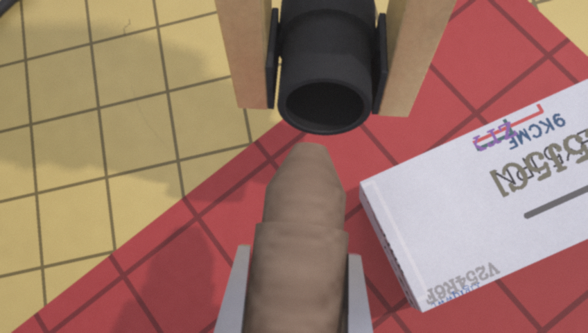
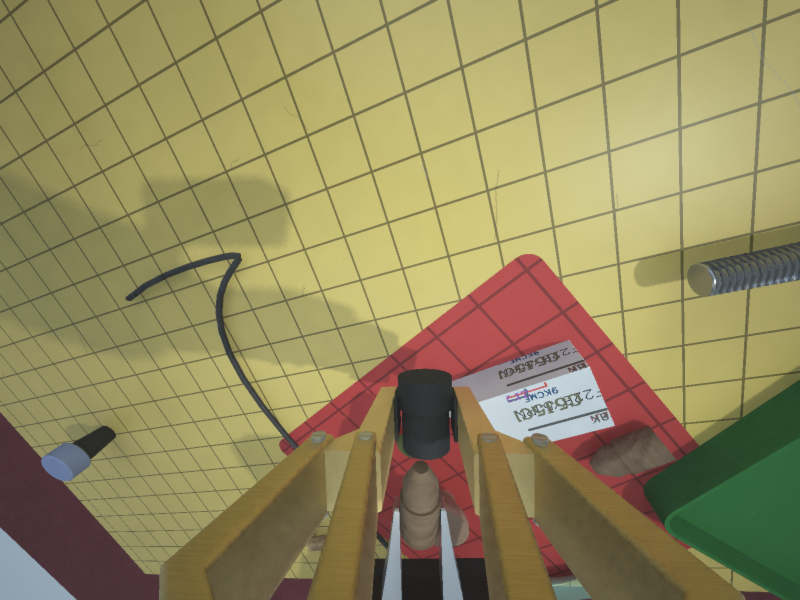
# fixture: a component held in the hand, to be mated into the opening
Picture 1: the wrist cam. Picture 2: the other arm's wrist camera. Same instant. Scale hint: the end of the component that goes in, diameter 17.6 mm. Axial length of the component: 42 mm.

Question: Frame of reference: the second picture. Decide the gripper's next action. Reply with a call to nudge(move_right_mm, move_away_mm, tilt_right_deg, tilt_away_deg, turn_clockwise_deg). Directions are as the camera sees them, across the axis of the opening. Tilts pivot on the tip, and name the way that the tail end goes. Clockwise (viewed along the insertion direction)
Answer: nudge(2.7, -1.1, 2, -18, 0)
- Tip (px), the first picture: [310, 147]
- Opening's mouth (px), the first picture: [324, 109]
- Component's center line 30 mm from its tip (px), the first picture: [296, 285]
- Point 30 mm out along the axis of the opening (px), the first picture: [319, 227]
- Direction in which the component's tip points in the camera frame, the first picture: [0.10, -0.96, 0.24]
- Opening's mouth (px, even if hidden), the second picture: [426, 446]
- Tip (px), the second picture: [420, 466]
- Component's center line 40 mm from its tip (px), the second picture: [419, 525]
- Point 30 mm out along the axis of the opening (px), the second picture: [427, 510]
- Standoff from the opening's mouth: 10.1 mm
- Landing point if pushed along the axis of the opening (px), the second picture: [420, 445]
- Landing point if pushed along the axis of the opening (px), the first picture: [312, 111]
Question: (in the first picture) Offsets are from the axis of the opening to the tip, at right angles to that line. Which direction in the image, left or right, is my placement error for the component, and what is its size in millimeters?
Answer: Left, 2.7 mm
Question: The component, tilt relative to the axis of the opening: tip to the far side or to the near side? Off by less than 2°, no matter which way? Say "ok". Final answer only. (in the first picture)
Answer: Near side
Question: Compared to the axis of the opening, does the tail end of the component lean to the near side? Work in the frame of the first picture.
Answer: No
